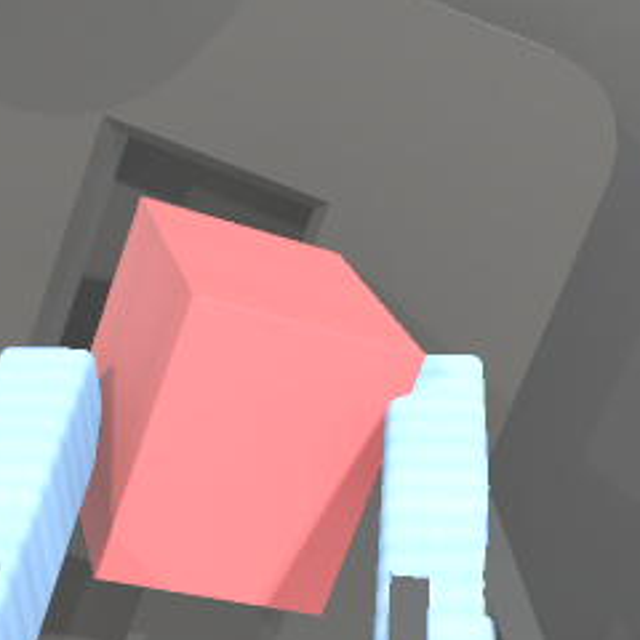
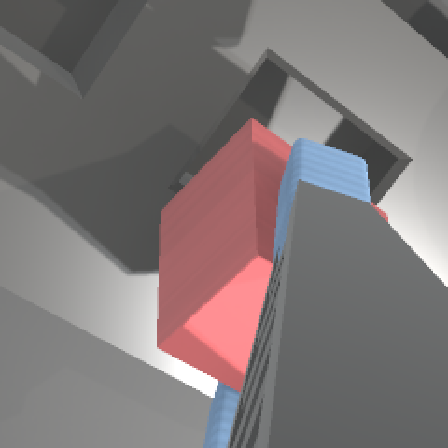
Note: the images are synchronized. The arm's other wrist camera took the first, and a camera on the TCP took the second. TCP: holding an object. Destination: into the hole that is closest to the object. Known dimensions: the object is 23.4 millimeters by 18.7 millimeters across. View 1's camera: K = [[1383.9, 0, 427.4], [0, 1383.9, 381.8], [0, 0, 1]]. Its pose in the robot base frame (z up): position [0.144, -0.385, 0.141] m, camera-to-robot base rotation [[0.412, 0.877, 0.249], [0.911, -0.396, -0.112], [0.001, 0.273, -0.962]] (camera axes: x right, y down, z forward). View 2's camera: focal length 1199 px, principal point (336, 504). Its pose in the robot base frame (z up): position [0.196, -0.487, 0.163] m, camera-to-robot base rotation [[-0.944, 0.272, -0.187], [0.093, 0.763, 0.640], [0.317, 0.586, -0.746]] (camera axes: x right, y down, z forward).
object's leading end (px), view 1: (200, 344)
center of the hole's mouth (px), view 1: (170, 291)
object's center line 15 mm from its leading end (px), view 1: (234, 412)
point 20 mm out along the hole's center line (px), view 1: (126, 344)
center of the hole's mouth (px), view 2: (293, 173)
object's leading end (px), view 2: (274, 211)
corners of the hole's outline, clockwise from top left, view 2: (269, 60), (401, 161), (315, 272), (180, 185)
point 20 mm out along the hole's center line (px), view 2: (341, 235)
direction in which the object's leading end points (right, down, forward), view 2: [-0.07, -0.80, 0.59]
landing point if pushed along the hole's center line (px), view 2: (262, 193)
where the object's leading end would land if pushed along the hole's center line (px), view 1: (210, 328)

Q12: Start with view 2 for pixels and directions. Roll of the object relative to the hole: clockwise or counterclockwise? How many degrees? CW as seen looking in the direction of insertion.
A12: 1° counterclockwise

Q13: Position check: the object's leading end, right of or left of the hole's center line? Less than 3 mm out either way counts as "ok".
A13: left

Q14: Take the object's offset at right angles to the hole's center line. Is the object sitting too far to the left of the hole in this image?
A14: Yes

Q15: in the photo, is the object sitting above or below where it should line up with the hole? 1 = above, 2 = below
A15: 2

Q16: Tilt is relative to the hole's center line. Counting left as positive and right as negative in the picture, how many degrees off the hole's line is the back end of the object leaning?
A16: 14°

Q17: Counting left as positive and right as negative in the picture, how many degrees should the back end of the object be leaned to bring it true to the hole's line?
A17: -14°

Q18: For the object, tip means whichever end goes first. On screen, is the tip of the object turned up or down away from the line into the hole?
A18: up

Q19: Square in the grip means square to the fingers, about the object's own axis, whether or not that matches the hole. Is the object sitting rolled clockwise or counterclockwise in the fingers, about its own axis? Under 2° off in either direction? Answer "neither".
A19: clockwise

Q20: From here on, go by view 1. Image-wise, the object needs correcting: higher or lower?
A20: Higher

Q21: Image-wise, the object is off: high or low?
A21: Low
